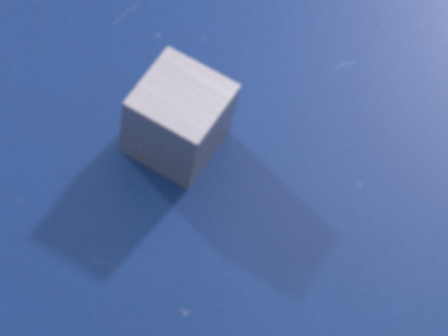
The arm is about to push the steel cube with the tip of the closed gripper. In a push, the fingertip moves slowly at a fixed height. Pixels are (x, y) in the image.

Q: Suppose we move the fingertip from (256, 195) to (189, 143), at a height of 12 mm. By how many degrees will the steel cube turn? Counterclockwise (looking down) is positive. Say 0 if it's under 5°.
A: -20

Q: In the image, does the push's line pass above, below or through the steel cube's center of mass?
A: Below it

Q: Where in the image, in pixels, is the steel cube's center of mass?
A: (178, 118)

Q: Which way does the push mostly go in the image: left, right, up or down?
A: left
